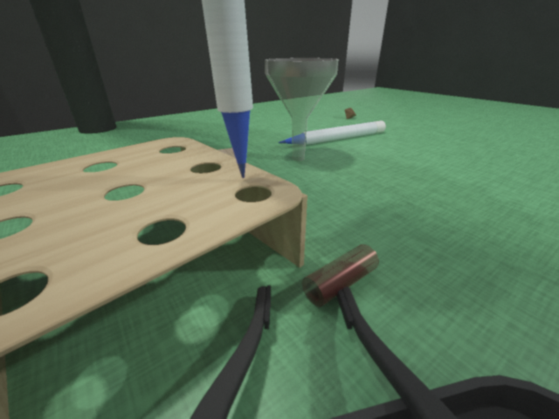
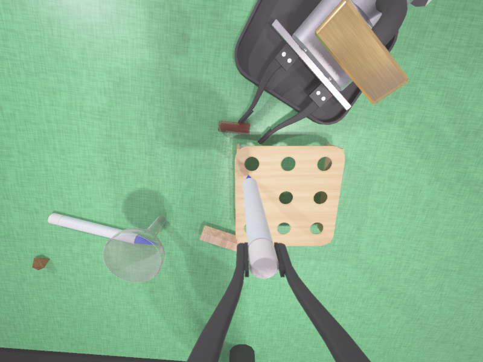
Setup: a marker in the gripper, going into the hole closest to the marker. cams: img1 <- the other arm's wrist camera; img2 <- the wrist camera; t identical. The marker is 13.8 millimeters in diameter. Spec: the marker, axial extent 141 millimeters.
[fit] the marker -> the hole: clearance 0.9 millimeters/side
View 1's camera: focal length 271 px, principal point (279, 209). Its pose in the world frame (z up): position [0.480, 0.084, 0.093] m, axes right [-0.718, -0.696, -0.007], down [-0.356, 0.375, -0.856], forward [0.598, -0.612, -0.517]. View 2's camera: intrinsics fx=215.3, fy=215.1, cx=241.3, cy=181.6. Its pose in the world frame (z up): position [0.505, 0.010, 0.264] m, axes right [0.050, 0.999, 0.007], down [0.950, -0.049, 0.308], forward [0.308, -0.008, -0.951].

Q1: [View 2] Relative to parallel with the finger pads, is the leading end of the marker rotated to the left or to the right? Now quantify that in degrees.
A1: left, 1°
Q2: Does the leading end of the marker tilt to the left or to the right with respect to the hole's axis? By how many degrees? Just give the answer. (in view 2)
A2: left, 1°
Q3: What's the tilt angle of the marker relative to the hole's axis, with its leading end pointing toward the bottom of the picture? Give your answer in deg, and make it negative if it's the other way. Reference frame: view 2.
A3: -1
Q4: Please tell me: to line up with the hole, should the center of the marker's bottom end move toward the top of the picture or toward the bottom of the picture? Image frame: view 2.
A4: up
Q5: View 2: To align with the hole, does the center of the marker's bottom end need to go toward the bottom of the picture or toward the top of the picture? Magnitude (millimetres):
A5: up, 11.9 mm
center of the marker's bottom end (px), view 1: (243, 177)
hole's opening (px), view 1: (253, 191)
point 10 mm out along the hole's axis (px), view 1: (251, 169)
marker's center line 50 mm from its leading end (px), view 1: (228, 49)
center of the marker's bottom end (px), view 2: (248, 175)
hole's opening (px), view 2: (251, 164)
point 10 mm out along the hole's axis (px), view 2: (252, 166)
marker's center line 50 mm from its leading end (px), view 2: (251, 192)
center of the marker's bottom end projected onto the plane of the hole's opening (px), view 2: (248, 175)
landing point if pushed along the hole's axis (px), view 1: (243, 180)
